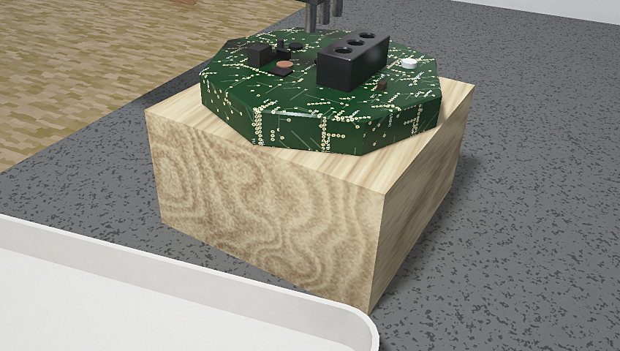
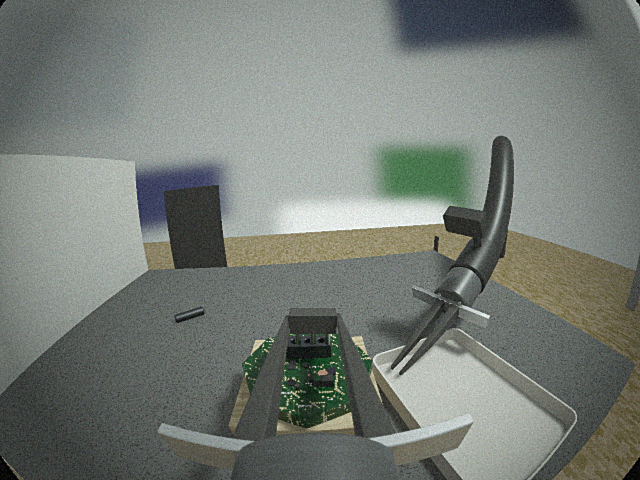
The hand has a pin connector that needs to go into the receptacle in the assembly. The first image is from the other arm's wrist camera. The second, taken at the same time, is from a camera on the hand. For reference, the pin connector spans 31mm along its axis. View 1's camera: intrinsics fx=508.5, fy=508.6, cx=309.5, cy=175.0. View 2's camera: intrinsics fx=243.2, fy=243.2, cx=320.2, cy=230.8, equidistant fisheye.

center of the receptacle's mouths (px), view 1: [355, 42]
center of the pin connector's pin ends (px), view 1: [324, 22]
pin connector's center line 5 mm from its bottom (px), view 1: [324, 11]
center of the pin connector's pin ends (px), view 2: [313, 343]
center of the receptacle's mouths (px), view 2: [307, 340]
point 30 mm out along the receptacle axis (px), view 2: [305, 312]
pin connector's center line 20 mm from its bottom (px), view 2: [312, 323]
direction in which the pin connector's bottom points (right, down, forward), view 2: [-0.01, 0.99, 0.17]
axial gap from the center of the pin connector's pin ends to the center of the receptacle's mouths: 7.4 mm
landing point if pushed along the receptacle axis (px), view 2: [313, 349]
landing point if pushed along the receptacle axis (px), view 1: [323, 39]
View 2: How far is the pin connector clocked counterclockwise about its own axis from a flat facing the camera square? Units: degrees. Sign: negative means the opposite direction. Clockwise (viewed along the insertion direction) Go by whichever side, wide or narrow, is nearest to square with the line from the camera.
0
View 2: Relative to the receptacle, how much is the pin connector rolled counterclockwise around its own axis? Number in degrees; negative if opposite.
0
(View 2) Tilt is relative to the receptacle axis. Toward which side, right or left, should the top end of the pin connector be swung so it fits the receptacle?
left
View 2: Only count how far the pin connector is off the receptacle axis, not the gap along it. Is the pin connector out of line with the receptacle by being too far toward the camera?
Yes
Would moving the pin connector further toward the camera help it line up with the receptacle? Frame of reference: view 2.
No
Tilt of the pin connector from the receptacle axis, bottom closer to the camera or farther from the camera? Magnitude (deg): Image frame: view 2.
2° closer
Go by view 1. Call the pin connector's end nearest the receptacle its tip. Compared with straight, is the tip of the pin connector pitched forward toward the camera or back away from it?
The tip is pitched back away from the camera.
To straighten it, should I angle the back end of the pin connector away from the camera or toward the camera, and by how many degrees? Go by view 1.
Away from the camera, 3 degrees
